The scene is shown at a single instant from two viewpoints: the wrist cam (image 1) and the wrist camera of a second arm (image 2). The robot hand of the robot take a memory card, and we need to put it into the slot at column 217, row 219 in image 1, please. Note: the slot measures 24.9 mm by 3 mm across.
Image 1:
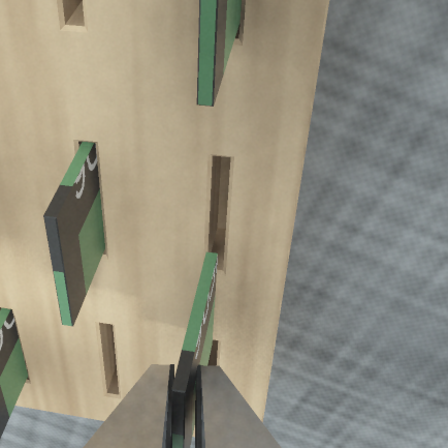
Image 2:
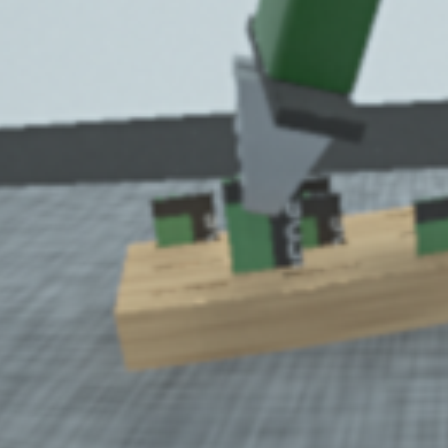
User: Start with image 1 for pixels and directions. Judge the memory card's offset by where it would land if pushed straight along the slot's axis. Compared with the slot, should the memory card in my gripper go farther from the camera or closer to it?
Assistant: It should go closer to the camera.
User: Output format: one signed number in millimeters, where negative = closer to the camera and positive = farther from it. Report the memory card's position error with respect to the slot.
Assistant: 18
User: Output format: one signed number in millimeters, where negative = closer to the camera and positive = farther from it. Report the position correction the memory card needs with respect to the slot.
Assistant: -18
